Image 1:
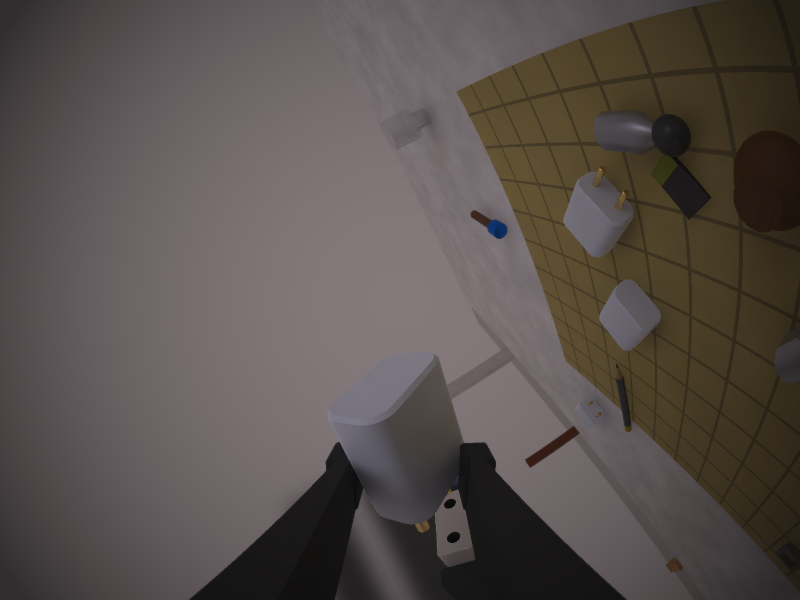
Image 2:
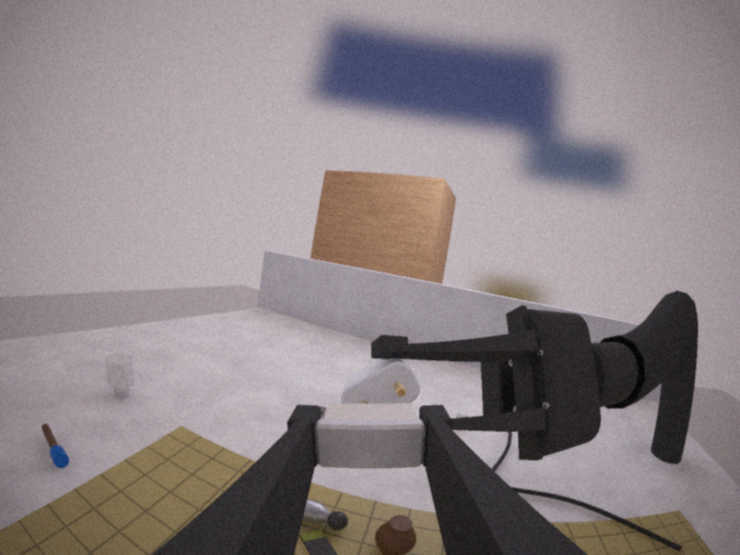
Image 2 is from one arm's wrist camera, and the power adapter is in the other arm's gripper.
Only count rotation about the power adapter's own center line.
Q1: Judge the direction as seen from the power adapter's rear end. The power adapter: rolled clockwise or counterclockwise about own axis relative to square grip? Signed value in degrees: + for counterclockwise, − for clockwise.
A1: -30
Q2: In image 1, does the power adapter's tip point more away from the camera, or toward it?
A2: Away
